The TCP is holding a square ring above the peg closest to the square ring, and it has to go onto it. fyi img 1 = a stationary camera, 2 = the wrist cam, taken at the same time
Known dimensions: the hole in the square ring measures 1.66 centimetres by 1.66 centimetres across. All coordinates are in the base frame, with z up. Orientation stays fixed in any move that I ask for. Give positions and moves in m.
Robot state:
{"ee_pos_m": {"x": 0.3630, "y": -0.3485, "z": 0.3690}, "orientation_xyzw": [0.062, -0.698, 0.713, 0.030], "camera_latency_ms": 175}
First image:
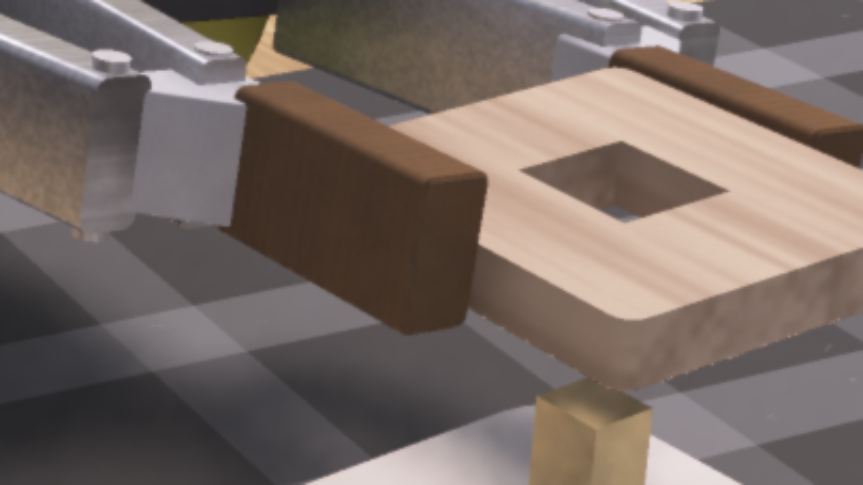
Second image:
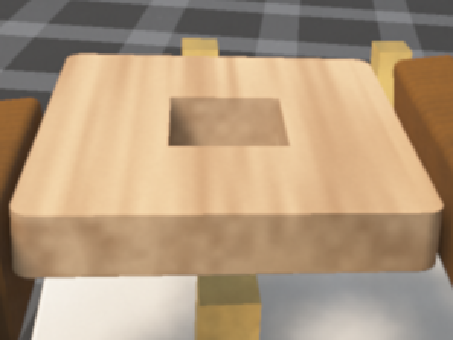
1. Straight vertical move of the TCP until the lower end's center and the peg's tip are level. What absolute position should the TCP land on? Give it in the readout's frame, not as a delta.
{"x": 0.3630, "y": -0.3485, "z": 0.3493}
